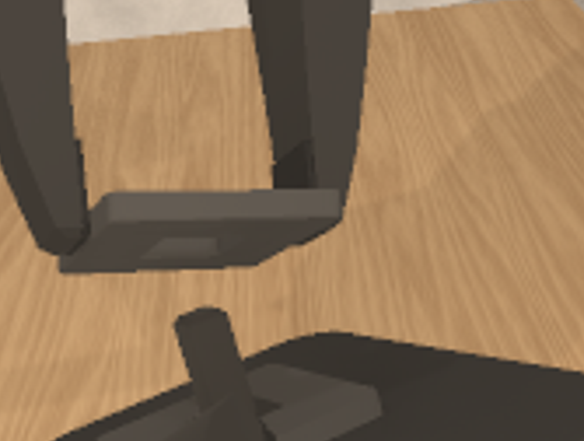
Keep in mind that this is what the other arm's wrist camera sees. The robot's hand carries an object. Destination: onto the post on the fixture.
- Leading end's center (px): (192, 247)
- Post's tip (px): (197, 311)
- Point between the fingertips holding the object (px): (193, 242)
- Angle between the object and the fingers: 0 degrees
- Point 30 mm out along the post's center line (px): (146, 146)
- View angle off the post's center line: 79 degrees
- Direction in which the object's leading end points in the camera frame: [0.11, 0.99, -0.08]
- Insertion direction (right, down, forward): [0.28, 0.92, 0.27]
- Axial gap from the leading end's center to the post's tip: 10.6 mm
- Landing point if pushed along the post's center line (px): (209, 304)
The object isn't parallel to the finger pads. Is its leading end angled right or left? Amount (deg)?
Hard to tell from this view: probably between 25 degrees left and 8 degrees right. A closer look or another angle would help.
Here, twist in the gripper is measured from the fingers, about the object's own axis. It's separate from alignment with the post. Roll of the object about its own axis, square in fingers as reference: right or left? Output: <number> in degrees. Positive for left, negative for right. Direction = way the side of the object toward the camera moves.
0
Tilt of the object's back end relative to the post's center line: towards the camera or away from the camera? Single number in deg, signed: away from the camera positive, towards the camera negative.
20
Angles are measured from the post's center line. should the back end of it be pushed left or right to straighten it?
left
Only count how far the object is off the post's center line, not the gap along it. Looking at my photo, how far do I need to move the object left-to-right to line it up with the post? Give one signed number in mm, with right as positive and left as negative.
-2.5 mm
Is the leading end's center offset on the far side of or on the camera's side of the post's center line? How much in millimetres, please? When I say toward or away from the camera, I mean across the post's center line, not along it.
Unclear from this view: probably between 3.0 mm to the camera's side and 10.0 mm to the far side. I'd look again from closer, or from another side.
